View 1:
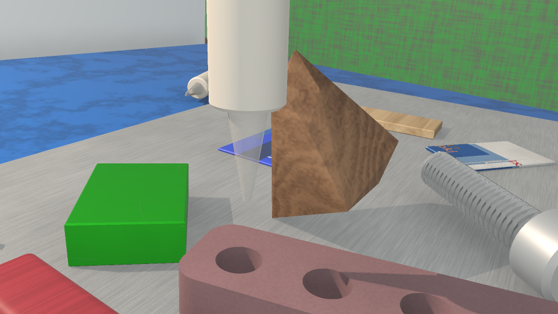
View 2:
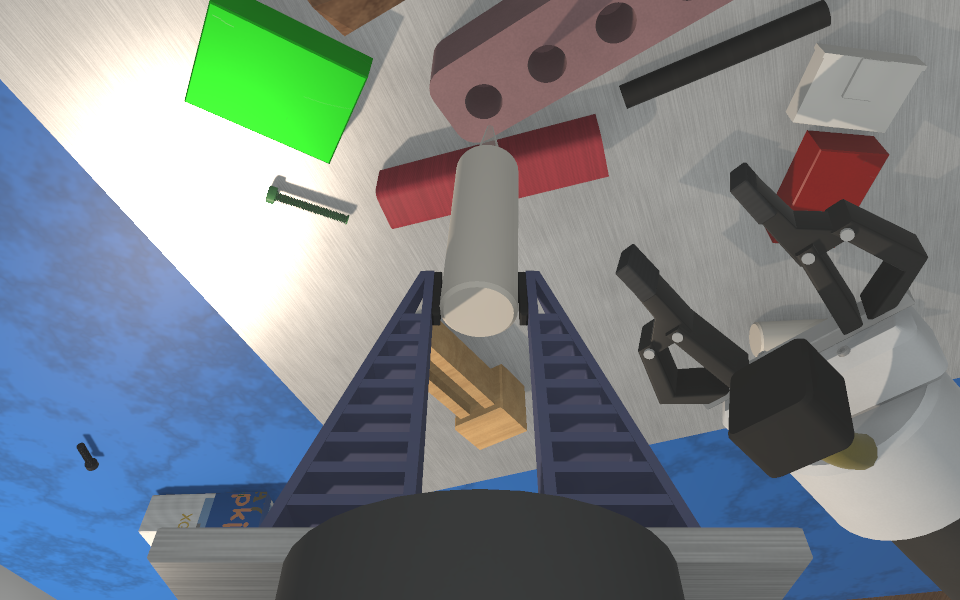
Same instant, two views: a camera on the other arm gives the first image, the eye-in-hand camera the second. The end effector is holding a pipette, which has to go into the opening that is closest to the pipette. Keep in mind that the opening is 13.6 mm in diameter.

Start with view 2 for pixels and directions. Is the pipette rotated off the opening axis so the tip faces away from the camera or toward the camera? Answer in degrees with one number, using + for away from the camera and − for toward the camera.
-1

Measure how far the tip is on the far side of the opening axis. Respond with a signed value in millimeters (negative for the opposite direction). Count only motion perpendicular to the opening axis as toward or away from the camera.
0

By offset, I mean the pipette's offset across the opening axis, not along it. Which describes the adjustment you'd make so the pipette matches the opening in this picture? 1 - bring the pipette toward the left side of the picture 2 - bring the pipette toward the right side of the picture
1

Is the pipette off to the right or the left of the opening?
It's off to the right.

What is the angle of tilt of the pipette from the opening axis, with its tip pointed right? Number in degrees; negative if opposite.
2

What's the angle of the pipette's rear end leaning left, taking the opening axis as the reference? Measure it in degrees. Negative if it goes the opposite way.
2

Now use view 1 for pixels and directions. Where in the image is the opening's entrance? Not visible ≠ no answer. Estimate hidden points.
x=239, y=259

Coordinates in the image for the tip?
x=247, y=200

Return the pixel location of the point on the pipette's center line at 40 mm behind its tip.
x=248, y=47

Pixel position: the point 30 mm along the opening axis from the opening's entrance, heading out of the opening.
x=243, y=161

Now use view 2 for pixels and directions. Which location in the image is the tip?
x=490, y=127

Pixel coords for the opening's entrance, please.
x=483, y=101

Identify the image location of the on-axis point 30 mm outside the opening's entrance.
x=484, y=144

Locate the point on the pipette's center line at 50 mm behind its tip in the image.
x=484, y=217

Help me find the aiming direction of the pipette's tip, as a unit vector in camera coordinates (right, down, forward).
[0.04, -0.70, 0.72]

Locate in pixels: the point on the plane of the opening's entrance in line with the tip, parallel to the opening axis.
x=489, y=100

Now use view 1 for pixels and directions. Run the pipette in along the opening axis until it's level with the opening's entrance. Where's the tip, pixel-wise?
x=244, y=262

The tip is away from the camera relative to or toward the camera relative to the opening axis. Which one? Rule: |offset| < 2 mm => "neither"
neither
